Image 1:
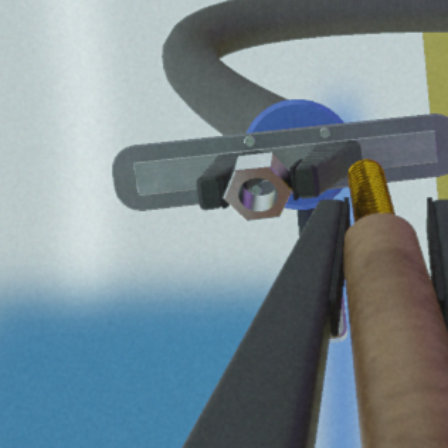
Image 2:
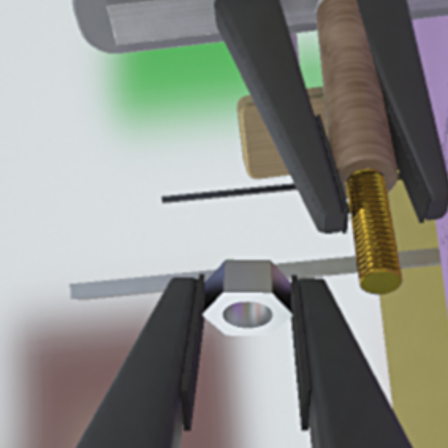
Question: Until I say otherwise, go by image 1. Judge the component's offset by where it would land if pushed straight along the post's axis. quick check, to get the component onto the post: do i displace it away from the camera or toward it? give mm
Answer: toward the camera, 6.8 mm
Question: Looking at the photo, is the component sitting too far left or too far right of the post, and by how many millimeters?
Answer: Too far left, 28.7 mm
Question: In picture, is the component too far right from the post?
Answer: No
